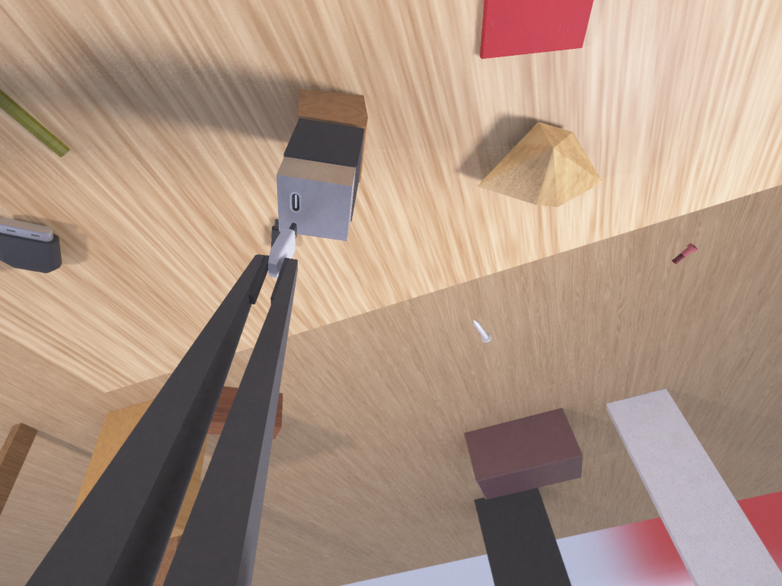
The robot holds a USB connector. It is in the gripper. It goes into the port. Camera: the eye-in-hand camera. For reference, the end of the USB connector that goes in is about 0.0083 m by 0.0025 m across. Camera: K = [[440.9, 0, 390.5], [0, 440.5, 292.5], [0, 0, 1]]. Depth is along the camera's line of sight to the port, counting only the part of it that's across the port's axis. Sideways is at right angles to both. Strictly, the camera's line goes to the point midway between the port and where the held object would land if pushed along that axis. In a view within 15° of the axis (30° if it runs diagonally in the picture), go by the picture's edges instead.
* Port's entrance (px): (295, 202)
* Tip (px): (294, 229)
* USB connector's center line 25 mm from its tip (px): (274, 266)
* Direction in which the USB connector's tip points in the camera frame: [0.16, -0.69, 0.70]
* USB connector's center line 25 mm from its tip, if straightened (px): (281, 268)
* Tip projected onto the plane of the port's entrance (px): (296, 222)
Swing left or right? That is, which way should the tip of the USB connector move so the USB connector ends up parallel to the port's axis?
Left
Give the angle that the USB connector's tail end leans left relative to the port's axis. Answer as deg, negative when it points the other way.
7
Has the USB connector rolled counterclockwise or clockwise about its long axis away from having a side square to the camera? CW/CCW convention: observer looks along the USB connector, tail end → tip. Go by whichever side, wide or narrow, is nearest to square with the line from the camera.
Counterclockwise
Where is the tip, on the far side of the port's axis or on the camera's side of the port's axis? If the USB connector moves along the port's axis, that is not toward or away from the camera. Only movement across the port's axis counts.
Far side
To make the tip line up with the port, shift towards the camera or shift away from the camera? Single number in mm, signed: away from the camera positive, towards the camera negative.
-10.2
